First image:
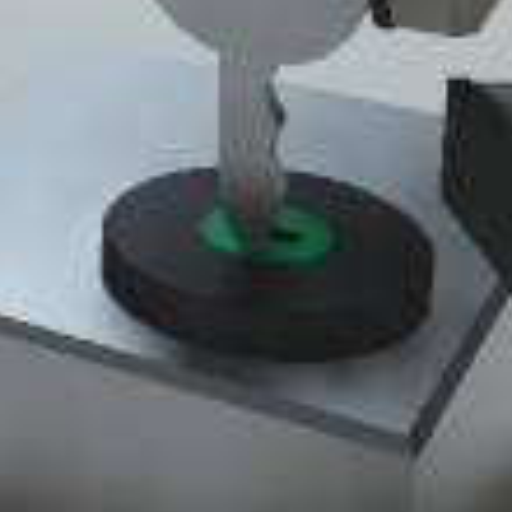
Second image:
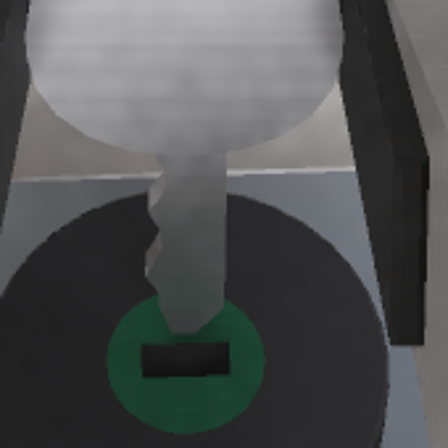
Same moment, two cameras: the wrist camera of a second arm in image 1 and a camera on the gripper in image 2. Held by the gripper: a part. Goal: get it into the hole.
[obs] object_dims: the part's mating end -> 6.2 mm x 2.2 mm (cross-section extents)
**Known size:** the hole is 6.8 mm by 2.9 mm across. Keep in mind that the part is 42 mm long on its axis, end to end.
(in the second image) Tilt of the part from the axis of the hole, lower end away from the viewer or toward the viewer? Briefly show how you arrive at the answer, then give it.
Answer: If it were straight, the part would be seen about 29° from end-on
It's seen about 39° from end-on
Its back end leans 39 - 29 = 10° away from the viewer, so its lower end points toward the viewer
So: toward

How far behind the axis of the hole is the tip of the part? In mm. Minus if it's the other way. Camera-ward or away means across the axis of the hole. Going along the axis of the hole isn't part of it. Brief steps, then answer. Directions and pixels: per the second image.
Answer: The second image: lower end at [183, 321], hole at [185, 360]
The first image: lower end at [255, 241], hole at [266, 232]
Let g be the gap along the axis, d the offset away from the second image's camera, and s the offset to the right in the second image
s ≈ -0.1 mm
In the second image it looks 2.9 mm out along the axis: 0.47 g + 0.88 d = 2.9
In the first image it looks -1.0 mm out along the axis: 0.9 g - 0.41 d + 0.15 s = -1.0
Solving: g = 0.3 mm, d = 3.1 mm
So: +3.1
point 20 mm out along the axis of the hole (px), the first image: [282, 37]
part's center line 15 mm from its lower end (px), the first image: [255, 105]
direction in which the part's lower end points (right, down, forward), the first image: [0.08, 0.90, 0.44]
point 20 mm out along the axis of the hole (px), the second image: [185, 221]
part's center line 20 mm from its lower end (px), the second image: [184, 142]
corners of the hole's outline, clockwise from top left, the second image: [140, 344], [228, 341], [230, 375], [141, 378]
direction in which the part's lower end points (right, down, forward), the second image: [0.00, 0.80, 0.60]
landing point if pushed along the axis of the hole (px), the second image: [183, 323]
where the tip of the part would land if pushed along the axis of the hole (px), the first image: [255, 245]
